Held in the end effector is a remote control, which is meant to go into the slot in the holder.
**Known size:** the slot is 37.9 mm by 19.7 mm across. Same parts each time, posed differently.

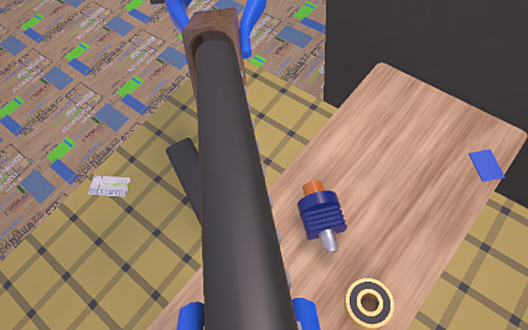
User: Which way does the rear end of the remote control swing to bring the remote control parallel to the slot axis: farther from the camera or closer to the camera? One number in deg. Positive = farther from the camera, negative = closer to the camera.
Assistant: -9
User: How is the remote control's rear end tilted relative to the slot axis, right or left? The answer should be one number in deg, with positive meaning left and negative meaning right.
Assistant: -8
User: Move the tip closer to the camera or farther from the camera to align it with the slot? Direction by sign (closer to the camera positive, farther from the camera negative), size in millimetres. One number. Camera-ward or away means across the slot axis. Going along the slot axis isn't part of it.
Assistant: -2.1
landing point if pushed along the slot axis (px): [218, 68]
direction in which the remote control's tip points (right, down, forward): [-0.14, -0.62, 0.78]
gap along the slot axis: 15.6 mm

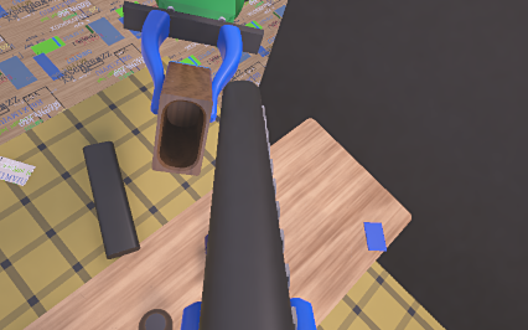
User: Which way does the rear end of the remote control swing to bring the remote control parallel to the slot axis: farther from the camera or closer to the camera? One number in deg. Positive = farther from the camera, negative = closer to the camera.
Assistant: 1
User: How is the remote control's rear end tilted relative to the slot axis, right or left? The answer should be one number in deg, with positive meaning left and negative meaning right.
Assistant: 4
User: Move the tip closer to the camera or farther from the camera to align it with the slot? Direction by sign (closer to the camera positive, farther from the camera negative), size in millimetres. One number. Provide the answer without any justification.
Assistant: -13.4
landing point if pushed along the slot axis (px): [241, 111]
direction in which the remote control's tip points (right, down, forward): [-0.04, -0.47, 0.88]
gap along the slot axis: 5.9 mm

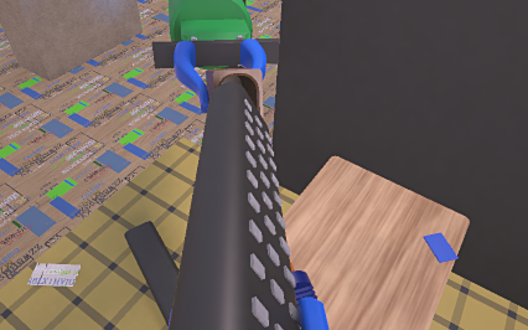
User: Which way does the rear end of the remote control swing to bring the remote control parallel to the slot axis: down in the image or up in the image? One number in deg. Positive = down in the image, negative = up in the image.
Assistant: -16
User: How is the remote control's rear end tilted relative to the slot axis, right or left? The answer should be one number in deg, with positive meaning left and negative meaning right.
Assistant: 8
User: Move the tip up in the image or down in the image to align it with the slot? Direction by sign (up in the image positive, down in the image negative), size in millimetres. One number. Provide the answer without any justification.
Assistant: 0.1
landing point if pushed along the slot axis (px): [235, 112]
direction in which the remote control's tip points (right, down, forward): [-0.04, -0.47, 0.88]
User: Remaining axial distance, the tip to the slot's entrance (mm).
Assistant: Can't tell exactly when looking along the axis: about 5 to 27 mm. A look from the side would help.

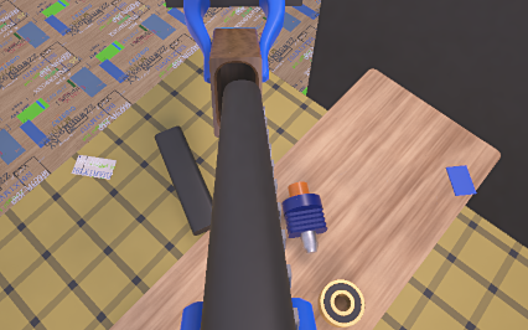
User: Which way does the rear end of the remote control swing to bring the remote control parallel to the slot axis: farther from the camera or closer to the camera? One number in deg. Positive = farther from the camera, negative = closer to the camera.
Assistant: 4
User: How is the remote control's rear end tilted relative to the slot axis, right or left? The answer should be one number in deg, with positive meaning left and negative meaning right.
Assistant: 1
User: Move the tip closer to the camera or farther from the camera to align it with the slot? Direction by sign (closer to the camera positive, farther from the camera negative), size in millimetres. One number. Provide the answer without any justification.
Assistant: 3.6
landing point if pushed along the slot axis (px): [241, 105]
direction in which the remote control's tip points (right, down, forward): [-0.04, -0.47, 0.88]
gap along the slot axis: 11.7 mm

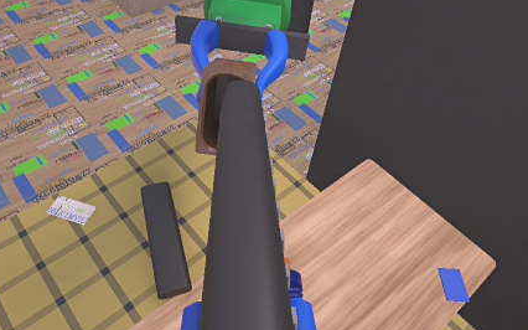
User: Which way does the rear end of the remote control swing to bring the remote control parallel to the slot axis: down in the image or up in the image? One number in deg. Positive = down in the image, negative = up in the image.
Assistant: -10
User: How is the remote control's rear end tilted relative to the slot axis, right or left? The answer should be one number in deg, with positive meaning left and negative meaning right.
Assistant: -3
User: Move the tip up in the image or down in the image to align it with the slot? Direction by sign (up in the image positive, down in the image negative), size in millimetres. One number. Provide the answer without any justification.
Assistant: 0.0
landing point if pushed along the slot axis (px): [242, 114]
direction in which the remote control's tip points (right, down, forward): [-0.04, -0.47, 0.88]
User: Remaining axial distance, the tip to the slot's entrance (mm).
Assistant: Can't tell exactly when looking along the axis: about 0 to 13 mm. A look from the side would help.

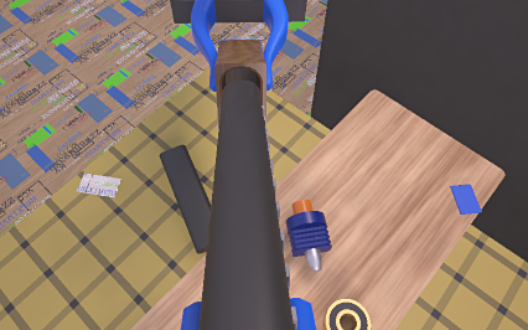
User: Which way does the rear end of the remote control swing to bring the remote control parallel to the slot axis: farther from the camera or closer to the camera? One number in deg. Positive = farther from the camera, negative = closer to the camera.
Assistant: 0
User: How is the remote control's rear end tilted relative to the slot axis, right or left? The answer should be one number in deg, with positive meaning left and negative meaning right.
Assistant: 0
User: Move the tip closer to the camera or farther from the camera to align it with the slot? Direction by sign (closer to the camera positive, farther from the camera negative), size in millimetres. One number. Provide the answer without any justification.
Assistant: 0.0
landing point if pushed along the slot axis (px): [241, 104]
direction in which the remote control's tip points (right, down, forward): [-0.04, -0.47, 0.88]
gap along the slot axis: 15.3 mm
